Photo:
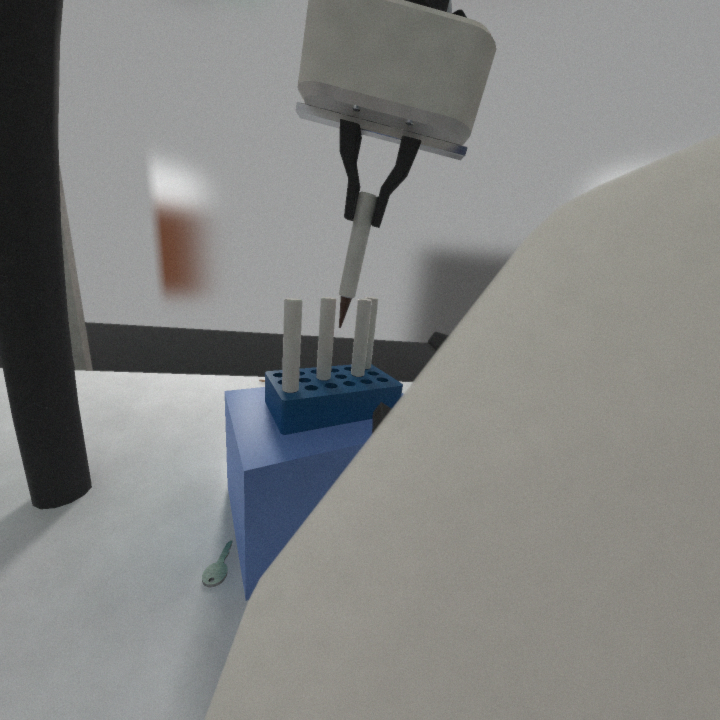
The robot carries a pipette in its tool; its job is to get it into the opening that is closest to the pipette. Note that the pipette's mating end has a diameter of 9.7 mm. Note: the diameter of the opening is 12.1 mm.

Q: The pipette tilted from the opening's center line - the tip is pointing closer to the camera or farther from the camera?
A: Farther

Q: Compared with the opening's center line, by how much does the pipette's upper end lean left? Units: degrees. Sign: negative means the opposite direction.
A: -7

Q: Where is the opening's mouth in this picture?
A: (331, 385)

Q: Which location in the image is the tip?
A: (339, 327)

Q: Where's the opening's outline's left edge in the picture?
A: (324, 385)

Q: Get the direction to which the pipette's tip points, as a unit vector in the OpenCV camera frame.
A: [-0.23, 0.91, 0.34]

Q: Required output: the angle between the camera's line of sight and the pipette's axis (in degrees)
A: 74°

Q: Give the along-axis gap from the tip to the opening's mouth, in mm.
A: 54.0 mm

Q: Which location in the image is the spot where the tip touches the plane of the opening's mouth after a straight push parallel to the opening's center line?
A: (335, 387)

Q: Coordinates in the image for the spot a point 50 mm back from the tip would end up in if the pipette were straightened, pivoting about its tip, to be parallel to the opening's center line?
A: (344, 266)
